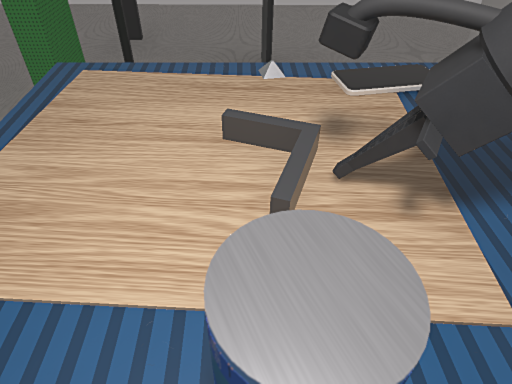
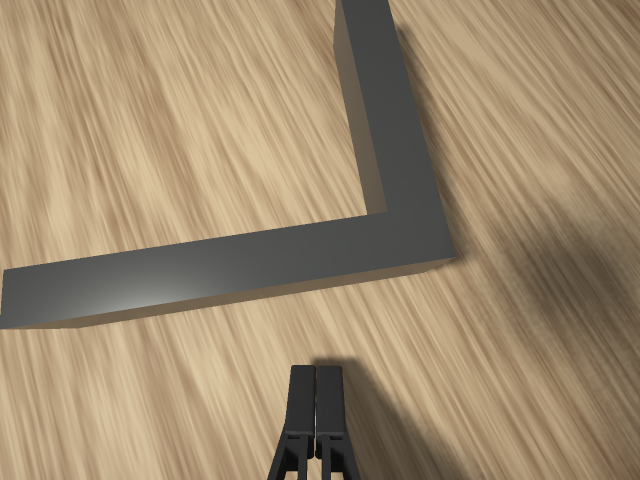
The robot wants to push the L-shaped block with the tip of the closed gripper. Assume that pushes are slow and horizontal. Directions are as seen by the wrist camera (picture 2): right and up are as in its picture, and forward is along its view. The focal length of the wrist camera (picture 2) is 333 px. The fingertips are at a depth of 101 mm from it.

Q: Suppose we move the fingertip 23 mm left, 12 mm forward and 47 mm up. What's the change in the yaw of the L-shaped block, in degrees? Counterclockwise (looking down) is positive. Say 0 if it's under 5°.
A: -18
